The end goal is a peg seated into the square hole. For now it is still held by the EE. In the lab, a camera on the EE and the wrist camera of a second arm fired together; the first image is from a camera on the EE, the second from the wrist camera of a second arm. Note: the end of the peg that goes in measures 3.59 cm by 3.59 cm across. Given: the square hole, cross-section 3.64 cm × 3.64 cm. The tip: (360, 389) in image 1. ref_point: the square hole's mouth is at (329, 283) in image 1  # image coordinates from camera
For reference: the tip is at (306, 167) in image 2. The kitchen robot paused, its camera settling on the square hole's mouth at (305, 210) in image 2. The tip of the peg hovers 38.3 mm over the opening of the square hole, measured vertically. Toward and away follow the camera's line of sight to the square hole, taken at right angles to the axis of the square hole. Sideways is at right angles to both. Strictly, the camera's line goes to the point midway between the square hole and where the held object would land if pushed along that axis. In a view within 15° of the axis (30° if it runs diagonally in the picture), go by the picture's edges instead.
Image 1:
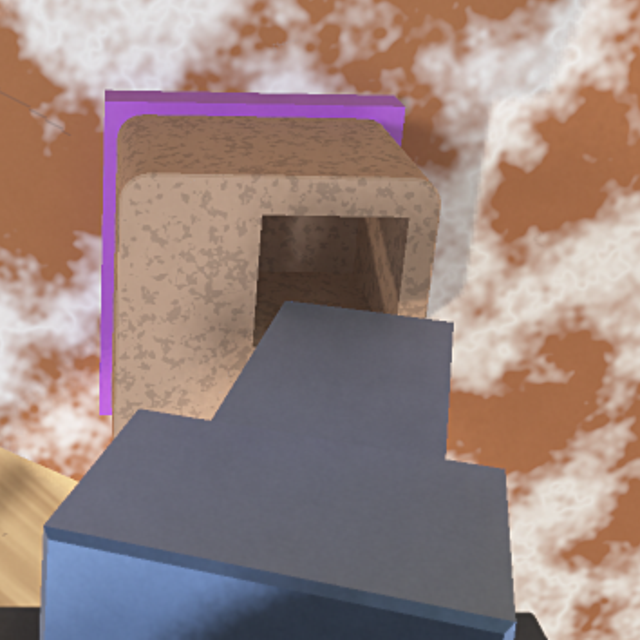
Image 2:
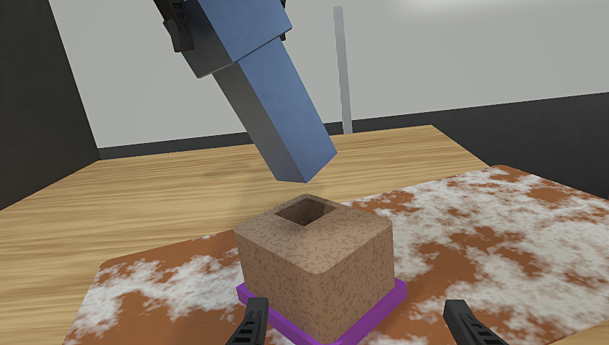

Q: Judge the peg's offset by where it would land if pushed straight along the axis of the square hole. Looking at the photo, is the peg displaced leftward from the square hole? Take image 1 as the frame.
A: Yes
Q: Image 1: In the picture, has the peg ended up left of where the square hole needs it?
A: Yes
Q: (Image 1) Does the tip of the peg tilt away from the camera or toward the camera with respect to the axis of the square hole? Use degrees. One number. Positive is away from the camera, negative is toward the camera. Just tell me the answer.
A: 17
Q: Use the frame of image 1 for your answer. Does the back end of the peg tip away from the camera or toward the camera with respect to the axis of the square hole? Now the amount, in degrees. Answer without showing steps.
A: 17° toward
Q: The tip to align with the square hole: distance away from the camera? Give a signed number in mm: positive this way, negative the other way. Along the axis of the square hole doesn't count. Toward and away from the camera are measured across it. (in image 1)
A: -7.3
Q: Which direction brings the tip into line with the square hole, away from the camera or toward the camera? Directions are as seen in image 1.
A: toward
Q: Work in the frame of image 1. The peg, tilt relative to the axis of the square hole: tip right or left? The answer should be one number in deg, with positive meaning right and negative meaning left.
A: 13
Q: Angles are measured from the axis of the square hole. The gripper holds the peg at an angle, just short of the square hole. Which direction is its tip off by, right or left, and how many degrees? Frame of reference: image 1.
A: Right, 13 degrees
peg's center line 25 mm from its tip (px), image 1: (348, 431)
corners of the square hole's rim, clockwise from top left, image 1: (261, 214), (409, 217), (393, 349), (252, 347)
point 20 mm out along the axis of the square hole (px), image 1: (345, 319)
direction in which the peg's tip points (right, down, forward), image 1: [0.31, -0.18, 0.94]
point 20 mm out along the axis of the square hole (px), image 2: (302, 187)
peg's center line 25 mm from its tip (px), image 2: (291, 139)
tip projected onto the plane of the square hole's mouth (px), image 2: (312, 213)
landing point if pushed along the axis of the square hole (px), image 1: (327, 312)
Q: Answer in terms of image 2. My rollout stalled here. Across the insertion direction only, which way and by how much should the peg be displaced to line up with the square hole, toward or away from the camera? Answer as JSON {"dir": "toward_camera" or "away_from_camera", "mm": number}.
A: {"dir": "away_from_camera", "mm": 6.0}
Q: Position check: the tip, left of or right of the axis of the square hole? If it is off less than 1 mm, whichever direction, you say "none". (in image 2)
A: right
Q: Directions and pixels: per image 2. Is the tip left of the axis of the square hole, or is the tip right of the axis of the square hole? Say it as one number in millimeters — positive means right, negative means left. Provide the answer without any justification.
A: 5.4
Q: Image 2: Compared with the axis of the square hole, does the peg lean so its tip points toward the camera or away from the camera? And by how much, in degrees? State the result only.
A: 5° away
